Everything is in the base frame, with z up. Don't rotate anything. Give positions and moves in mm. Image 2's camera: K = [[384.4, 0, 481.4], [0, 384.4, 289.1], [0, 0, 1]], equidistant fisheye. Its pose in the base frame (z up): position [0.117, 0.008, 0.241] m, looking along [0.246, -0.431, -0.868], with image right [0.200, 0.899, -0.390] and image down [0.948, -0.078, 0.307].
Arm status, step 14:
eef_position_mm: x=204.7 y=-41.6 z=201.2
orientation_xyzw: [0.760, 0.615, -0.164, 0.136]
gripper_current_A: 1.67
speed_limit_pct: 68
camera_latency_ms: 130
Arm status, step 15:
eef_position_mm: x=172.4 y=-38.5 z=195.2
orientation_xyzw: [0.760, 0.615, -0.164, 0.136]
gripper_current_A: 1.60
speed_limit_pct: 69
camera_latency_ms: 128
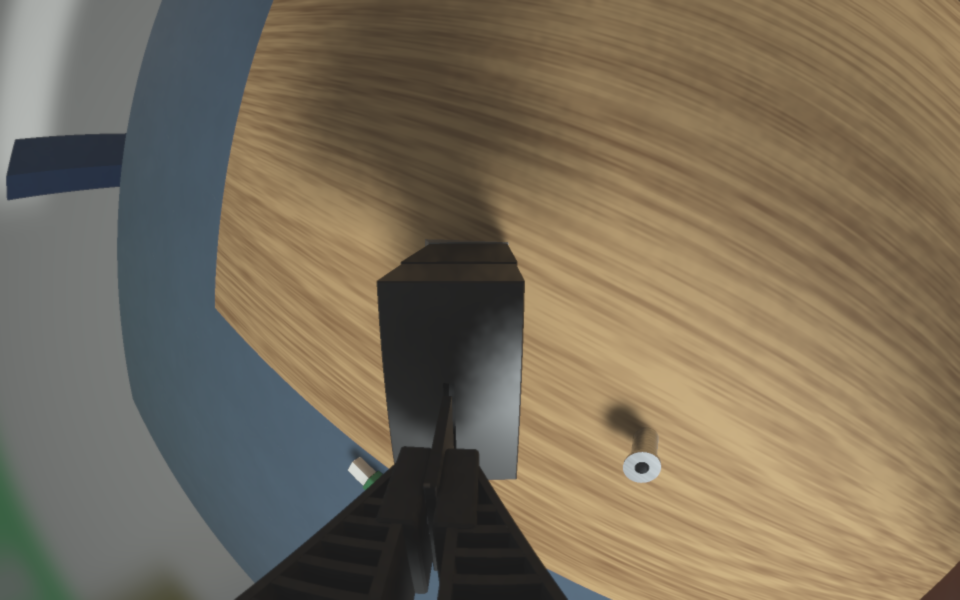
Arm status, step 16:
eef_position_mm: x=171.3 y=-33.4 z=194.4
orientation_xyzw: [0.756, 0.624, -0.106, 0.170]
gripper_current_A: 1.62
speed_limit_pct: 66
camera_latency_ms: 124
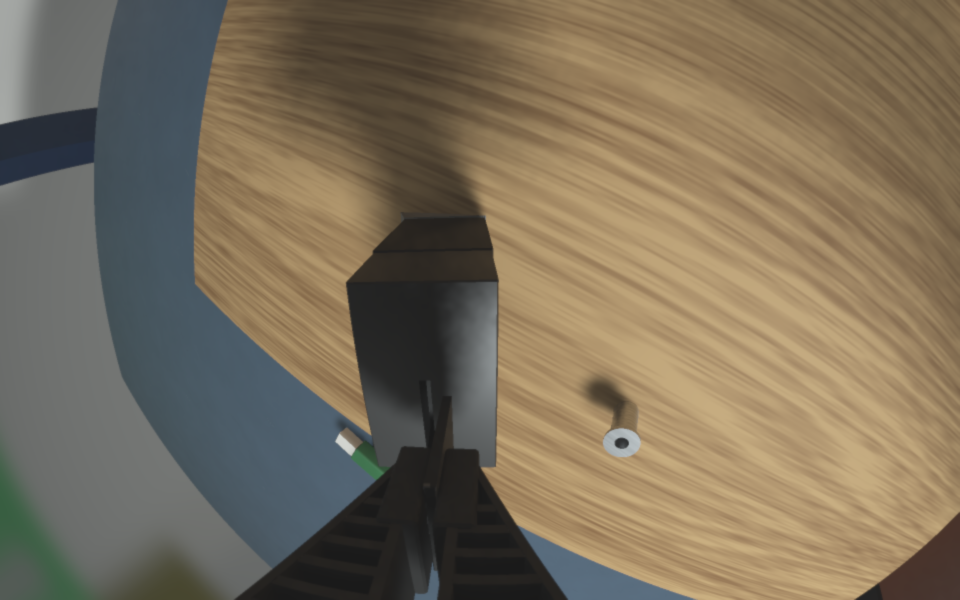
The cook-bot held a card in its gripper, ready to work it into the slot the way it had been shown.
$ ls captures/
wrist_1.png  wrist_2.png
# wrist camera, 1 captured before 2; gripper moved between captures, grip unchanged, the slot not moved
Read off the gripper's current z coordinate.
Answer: 194.4 mm
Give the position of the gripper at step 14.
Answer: x=204.7 y=-41.6 z=201.2
